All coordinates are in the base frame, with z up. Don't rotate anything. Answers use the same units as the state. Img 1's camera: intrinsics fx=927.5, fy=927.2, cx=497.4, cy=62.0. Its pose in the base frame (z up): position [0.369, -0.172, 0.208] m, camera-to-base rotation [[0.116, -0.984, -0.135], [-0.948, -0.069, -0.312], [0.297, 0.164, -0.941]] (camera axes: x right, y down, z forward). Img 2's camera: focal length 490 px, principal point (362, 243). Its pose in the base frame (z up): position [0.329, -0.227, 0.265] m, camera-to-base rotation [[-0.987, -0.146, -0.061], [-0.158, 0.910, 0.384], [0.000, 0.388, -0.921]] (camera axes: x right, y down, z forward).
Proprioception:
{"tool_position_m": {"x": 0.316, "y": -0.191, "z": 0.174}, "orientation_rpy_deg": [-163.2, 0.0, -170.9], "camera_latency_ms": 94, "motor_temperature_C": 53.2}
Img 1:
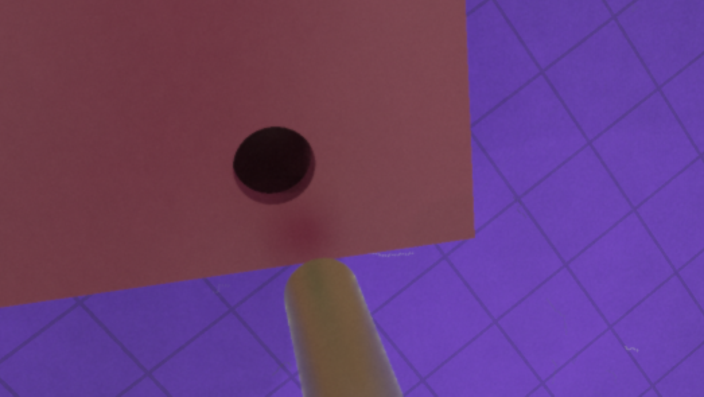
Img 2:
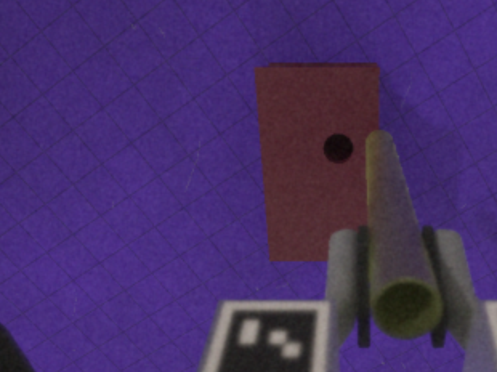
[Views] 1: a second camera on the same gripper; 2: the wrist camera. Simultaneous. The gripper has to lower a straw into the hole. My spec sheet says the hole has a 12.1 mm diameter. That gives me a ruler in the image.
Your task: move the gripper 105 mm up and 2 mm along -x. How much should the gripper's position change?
{"x": -0.002, "y": 0.000, "z": 0.105}
